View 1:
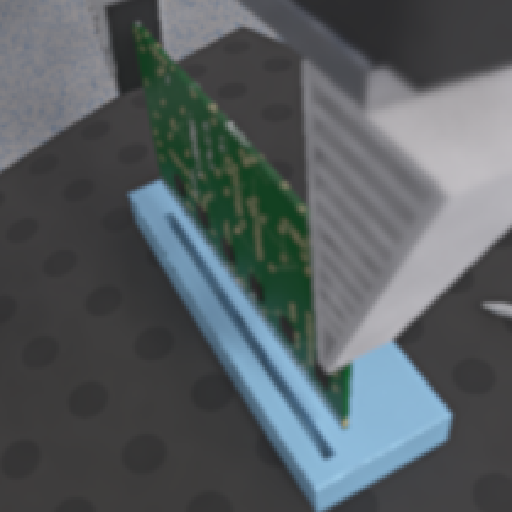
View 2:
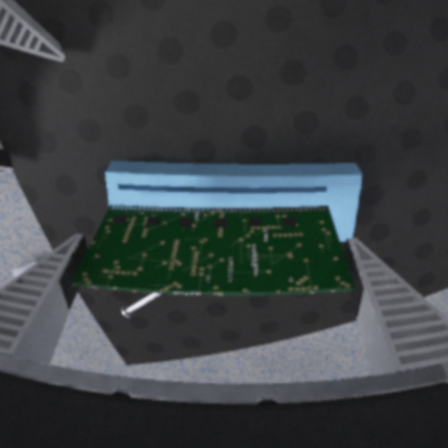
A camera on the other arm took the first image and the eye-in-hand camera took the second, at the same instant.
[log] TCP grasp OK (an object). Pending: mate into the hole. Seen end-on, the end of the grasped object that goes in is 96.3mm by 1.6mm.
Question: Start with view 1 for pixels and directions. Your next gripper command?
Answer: Move the object 2.7 mm left and 0.9 mm away from the camera. Then guide it straight in.

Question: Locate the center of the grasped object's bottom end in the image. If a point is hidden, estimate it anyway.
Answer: (241, 287)

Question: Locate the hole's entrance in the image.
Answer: (236, 318)

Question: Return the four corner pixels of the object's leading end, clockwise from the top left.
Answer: (165, 187), (170, 185), (342, 419), (336, 422)

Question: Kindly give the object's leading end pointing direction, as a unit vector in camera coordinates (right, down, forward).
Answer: [-0.04, 0.53, 0.85]

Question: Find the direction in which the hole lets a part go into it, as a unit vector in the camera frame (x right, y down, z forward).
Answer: [-0.01, 0.54, 0.84]

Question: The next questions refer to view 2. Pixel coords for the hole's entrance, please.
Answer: (222, 190)

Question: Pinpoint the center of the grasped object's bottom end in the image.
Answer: (217, 208)

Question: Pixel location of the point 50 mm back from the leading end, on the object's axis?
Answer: (210, 286)

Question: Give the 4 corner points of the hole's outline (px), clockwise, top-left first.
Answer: (119, 183), (325, 186), (324, 192), (120, 189)

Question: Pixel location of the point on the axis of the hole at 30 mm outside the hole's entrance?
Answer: (221, 226)

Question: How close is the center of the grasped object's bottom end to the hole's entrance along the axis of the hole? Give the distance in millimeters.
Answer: 12.7 mm

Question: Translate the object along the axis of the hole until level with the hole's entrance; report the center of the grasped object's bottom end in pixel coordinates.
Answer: (218, 194)

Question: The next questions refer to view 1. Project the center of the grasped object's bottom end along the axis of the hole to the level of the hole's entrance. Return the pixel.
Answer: (246, 318)
